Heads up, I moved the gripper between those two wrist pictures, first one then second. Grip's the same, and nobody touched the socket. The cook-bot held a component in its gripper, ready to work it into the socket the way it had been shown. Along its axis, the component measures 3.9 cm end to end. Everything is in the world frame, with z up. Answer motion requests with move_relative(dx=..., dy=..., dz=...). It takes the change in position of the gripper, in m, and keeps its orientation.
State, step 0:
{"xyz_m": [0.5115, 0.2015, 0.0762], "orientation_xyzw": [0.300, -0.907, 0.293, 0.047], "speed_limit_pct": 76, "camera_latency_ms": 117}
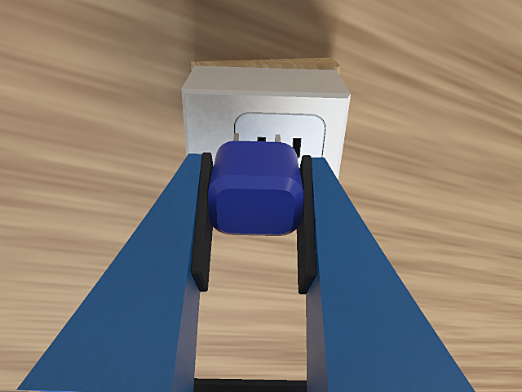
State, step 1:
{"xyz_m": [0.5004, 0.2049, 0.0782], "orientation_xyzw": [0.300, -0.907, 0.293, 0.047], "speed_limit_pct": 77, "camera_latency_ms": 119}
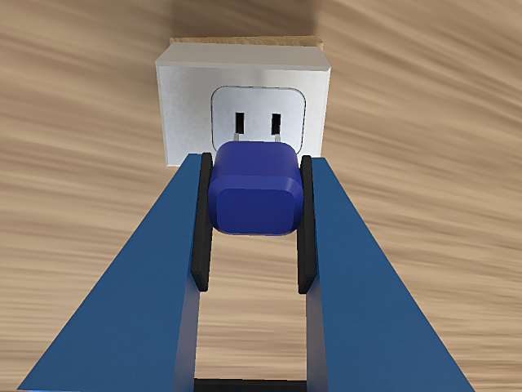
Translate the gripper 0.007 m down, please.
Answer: move_relative(dx=0.0000, dy=0.0000, dz=-0.0070)
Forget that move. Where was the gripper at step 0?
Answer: [0.5115, 0.2015, 0.0762]
